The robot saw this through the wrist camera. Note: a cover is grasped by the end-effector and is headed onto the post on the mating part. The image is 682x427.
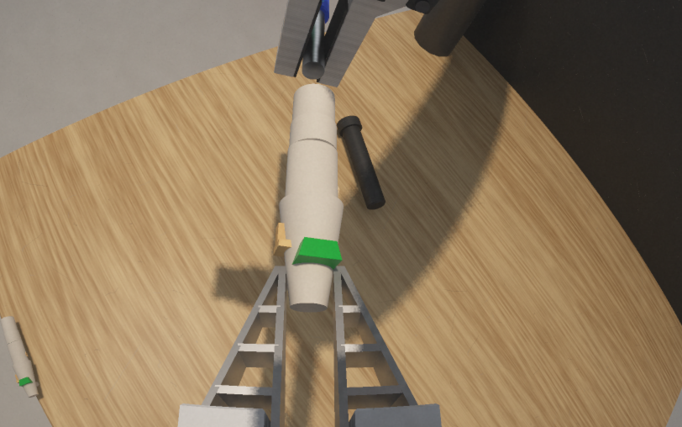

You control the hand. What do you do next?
Swing the cover's tail end 6 degrees towards the camera, pivoting on its leading end. Shift the cover 0.7 mm left and 3.5 mm towards the camera. Then slide it straight on.
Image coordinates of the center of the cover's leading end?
(314, 97)
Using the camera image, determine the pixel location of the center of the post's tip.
(313, 70)
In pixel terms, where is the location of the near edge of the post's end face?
(313, 61)
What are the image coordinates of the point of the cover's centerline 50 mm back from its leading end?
(310, 239)
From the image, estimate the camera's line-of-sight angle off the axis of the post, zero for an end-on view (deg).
38 degrees
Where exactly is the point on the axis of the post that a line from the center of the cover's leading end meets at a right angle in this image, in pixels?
(312, 89)
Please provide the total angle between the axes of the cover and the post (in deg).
6 degrees
